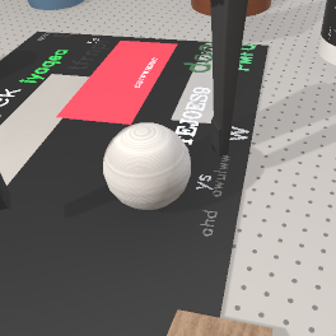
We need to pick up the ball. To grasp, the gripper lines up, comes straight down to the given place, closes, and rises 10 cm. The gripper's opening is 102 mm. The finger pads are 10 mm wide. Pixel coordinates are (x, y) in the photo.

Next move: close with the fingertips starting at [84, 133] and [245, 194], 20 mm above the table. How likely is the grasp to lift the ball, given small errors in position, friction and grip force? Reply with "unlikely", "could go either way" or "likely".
likely
